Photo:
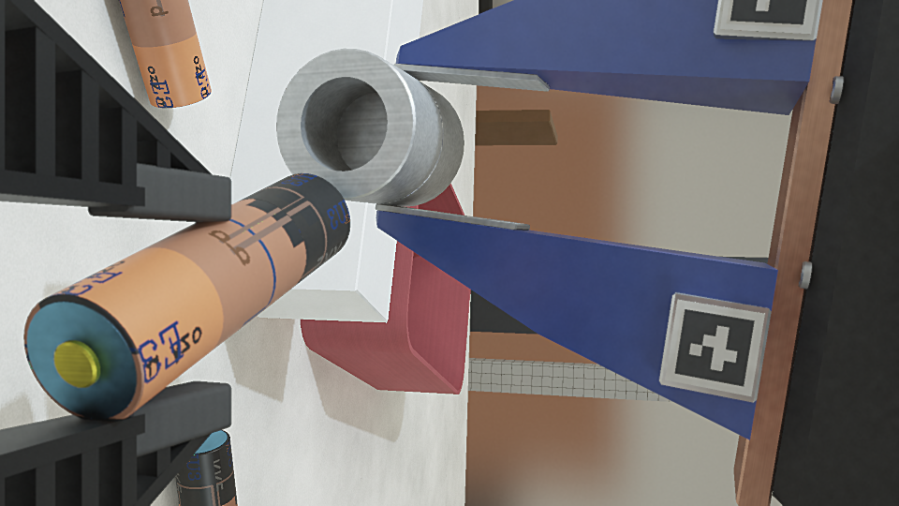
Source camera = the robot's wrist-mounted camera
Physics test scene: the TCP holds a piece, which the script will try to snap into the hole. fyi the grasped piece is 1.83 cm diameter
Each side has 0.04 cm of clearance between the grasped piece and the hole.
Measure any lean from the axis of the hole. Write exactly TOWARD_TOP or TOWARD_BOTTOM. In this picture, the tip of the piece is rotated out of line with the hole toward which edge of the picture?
TOWARD_TOP

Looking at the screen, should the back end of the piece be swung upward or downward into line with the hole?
upward

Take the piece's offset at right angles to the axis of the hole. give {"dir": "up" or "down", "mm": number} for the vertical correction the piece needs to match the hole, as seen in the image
{"dir": "up", "mm": 19.6}

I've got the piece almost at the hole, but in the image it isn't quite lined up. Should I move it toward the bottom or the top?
top

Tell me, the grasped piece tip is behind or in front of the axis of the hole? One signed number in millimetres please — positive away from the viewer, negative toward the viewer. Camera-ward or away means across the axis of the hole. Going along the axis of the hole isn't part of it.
2.3

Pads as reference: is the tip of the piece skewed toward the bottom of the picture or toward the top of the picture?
up
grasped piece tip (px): (309, 217)
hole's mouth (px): (343, 124)
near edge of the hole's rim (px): (386, 131)
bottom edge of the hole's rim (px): (335, 170)
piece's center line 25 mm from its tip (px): (244, 258)
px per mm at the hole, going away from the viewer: 4.6
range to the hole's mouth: 16.3 cm
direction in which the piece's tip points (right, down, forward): [0.29, -0.33, 0.90]
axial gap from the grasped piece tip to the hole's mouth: 2.9 mm
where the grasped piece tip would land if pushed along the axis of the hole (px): (315, 217)
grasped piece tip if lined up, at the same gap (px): (337, 122)
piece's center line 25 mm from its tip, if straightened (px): (244, 213)
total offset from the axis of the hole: 19.8 mm
